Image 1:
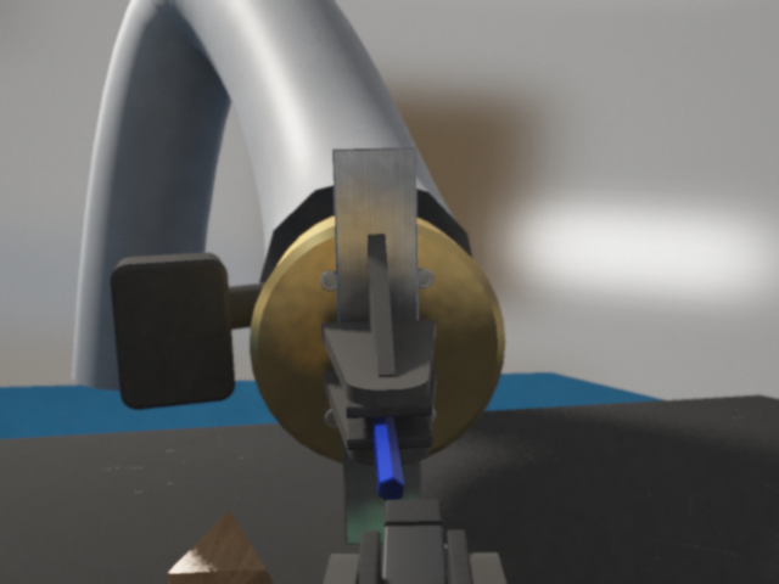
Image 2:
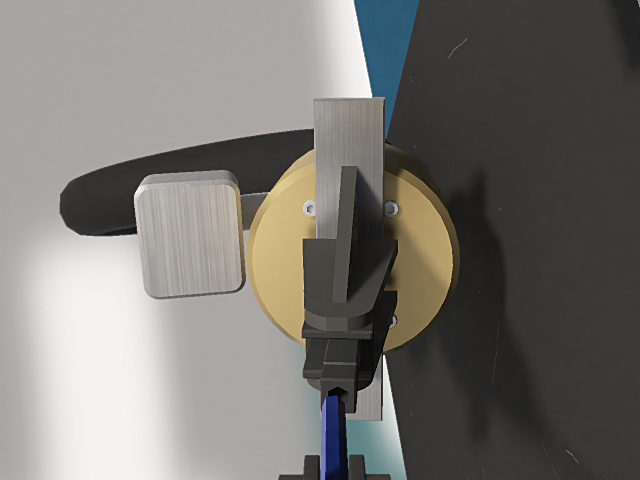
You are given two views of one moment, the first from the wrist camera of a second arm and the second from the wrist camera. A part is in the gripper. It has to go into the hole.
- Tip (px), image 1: [391, 490]
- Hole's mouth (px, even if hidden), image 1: [413, 521]
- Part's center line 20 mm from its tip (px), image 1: [385, 441]
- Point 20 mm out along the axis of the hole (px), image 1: [412, 454]
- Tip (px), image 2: [333, 404]
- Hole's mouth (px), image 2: [338, 397]
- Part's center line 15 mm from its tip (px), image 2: [334, 450]
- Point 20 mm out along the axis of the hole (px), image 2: [329, 462]
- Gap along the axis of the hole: 0.80 cm
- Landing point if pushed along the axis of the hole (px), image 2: [336, 382]
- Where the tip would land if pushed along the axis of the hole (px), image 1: [390, 519]

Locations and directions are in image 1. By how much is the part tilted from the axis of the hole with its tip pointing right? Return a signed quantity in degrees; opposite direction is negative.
4

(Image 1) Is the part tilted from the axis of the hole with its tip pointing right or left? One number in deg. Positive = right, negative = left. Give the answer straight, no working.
4

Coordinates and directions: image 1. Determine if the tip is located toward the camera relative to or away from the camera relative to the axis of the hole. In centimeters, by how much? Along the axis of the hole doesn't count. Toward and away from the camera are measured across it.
0.01 cm toward

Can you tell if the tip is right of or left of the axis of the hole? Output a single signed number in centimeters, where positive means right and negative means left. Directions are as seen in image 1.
-0.30

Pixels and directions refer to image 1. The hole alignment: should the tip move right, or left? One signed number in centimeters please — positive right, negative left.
0.30

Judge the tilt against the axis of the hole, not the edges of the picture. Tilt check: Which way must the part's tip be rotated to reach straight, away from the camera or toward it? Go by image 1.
The tip must be rotated 5° away from the camera.

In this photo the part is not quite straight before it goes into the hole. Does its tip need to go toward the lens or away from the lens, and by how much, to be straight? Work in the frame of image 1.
Away from the lens, 5°

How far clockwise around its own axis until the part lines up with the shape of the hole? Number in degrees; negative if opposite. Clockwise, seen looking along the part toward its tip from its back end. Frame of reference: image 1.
-21

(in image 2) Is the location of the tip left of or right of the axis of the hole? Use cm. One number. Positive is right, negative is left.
-0.06

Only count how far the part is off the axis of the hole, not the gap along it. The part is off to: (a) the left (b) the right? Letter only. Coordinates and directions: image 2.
a
